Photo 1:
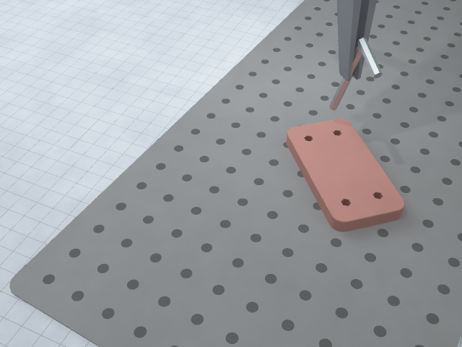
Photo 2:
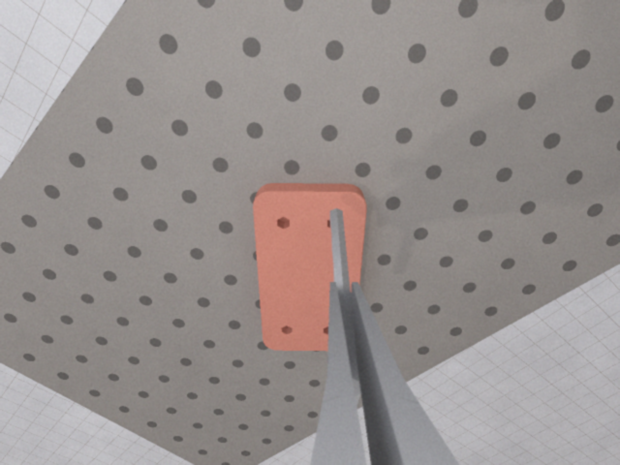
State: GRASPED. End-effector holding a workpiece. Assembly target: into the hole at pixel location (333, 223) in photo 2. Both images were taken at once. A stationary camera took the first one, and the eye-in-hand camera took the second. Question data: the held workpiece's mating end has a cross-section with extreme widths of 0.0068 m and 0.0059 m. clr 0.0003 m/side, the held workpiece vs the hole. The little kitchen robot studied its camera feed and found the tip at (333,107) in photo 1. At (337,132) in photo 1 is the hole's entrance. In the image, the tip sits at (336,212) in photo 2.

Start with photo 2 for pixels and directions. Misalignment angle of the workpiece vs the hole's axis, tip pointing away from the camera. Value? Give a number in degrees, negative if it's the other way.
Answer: -19.2

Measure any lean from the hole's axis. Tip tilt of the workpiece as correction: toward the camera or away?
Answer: As correction, the tip should be tilted 19.2° away from the camera.

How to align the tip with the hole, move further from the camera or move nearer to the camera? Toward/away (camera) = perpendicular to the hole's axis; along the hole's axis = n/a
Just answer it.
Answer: Further

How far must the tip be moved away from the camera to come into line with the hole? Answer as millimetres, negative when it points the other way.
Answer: +15

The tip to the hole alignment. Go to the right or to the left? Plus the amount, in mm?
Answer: 2 mm left

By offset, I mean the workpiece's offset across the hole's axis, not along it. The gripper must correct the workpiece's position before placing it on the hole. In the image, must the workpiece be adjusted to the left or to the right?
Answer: To the left

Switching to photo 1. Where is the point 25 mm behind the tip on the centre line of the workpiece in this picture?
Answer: (341,90)

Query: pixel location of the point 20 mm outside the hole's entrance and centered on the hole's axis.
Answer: (340,114)

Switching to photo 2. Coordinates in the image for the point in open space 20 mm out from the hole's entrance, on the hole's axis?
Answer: (335,243)

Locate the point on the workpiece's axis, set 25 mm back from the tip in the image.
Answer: (339,253)

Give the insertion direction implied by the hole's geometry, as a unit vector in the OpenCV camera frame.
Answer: [0.01, -0.49, 0.87]

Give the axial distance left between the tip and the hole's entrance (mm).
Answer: 16

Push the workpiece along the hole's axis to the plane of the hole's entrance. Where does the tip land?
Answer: (334,198)

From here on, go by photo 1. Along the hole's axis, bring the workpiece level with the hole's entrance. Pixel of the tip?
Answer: (330,122)

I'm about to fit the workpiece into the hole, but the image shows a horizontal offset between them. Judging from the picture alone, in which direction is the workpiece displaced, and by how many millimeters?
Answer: Left, 7 mm.
